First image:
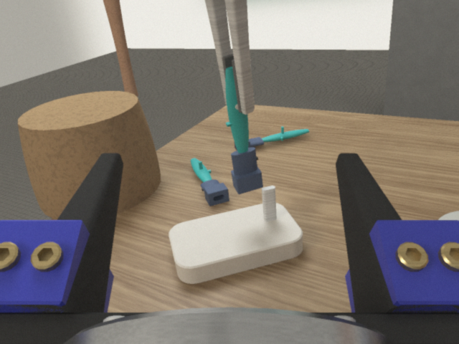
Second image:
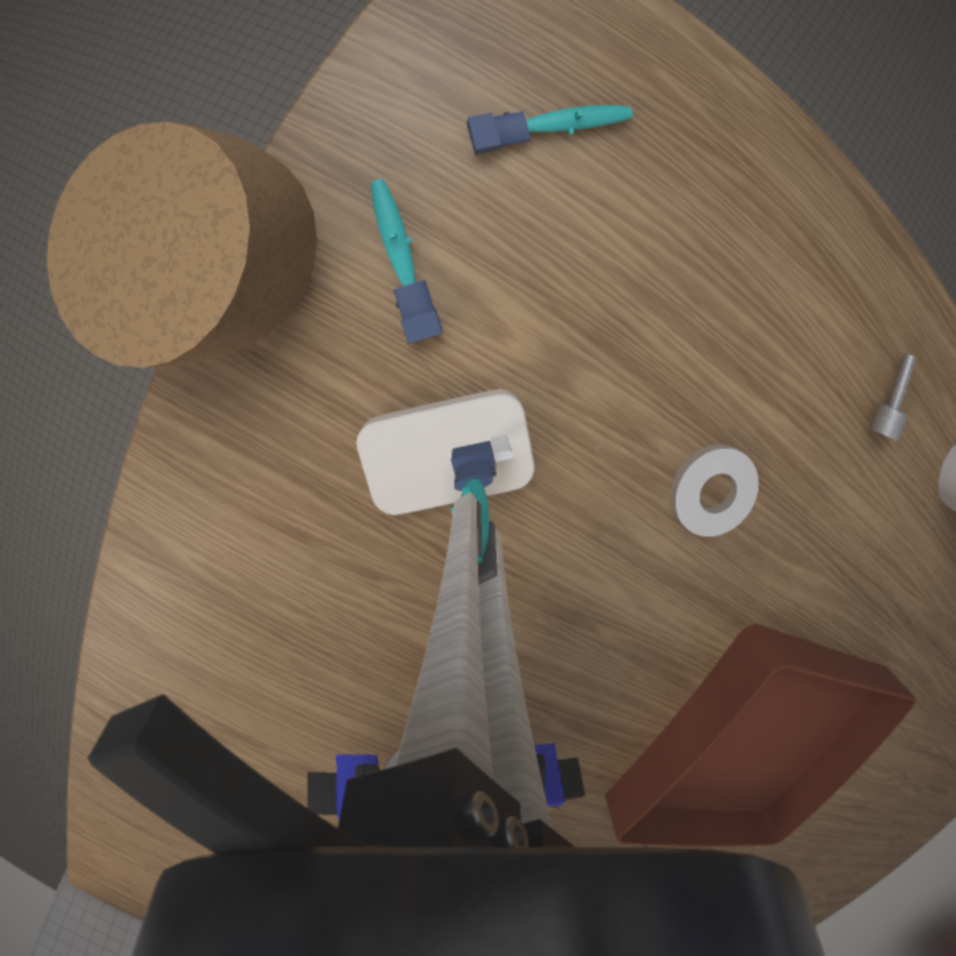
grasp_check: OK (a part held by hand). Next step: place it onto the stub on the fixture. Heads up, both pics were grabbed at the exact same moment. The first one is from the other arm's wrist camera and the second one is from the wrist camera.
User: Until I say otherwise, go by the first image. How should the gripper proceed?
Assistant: Tilt the part's back end 2.4° right and 4.8° to the far side, pivoting on its leading end. Move the part 11.1 mm right. Then push it straight on.
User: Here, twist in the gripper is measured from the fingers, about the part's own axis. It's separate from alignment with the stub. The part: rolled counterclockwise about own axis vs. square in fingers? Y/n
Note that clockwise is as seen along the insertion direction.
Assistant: No
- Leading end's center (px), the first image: (248, 186)
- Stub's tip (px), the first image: (268, 188)
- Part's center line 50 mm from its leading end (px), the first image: (236, 103)
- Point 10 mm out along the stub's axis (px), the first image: (267, 172)
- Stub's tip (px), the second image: (503, 456)
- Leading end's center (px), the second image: (473, 456)
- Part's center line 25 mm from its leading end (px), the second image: (473, 486)
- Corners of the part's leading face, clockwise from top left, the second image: (451, 448), (490, 440), (496, 464), (458, 472)
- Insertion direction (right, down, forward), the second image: [-0.05, -0.36, 0.93]
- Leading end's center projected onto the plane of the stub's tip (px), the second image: (473, 454)
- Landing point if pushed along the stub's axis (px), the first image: (248, 189)
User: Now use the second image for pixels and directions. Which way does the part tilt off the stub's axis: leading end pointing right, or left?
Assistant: Right
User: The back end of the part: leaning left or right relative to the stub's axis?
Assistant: Left
